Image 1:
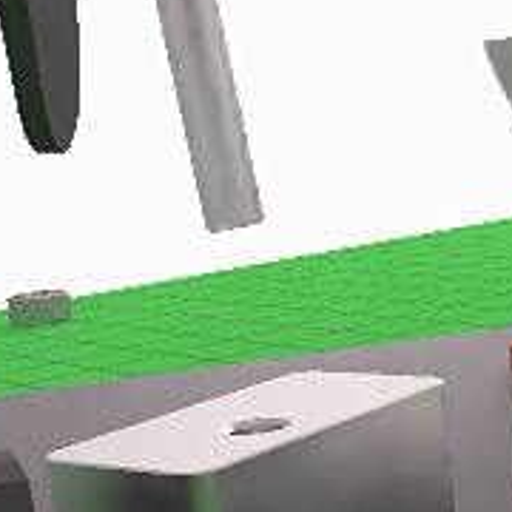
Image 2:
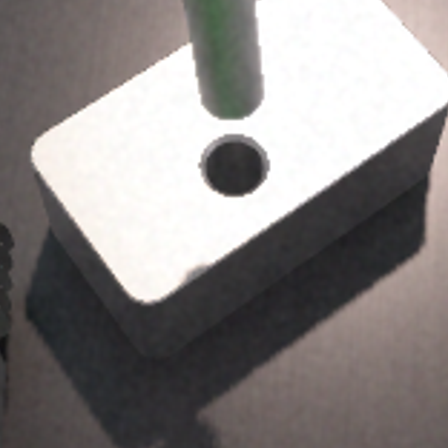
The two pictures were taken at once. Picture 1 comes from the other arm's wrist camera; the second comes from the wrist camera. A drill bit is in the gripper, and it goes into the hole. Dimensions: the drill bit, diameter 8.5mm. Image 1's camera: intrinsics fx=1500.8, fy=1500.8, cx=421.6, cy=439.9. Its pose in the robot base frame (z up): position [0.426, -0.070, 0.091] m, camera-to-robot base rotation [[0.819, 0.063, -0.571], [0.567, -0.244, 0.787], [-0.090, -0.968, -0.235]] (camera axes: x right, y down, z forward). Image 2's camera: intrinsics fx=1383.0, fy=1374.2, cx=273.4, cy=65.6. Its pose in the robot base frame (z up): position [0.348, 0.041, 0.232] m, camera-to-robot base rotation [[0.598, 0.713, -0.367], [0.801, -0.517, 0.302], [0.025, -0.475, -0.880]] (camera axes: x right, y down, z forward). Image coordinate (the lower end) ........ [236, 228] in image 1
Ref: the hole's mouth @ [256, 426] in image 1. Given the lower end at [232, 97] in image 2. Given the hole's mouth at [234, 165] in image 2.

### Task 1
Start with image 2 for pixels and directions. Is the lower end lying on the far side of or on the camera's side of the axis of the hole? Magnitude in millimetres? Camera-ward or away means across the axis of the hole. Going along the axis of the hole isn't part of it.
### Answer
4 mm to the camera's side
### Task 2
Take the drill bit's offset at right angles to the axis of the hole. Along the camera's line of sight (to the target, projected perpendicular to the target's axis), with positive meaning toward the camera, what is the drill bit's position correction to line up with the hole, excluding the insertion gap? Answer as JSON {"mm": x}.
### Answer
{"mm": -4}
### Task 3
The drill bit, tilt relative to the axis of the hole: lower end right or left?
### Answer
right
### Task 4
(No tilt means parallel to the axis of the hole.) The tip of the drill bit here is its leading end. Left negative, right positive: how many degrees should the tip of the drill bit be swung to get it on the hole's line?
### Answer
-4°
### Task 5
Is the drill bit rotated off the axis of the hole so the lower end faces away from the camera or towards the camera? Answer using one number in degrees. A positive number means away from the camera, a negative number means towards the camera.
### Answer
-7
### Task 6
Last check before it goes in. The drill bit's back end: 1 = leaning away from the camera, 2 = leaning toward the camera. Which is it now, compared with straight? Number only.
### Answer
1
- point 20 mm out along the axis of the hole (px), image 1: [240, 291]
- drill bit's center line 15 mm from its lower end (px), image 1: [213, 122]
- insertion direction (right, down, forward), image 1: [0.09, 0.97, 0.24]
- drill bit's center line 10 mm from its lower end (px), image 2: [226, 52]
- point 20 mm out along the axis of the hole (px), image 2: [234, 105]
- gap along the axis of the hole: 29 mm
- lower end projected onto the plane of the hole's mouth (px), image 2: [232, 187]
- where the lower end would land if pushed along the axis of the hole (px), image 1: [260, 431]
